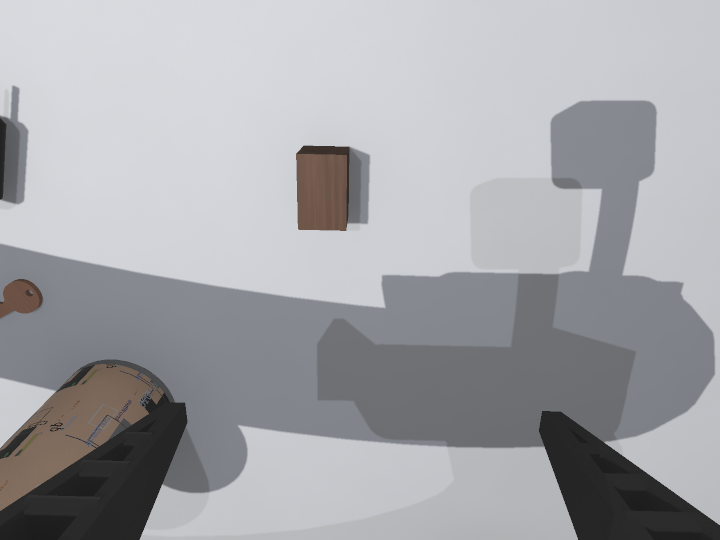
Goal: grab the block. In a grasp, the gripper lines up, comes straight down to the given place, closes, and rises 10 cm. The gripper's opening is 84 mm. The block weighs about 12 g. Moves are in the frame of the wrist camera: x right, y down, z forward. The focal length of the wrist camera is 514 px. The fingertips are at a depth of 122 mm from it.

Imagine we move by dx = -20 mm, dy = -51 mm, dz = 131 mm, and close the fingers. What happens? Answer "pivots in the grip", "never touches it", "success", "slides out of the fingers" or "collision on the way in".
never touches it

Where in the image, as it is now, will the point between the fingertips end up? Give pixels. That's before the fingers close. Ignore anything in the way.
(320, 237)

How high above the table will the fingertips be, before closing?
9 mm
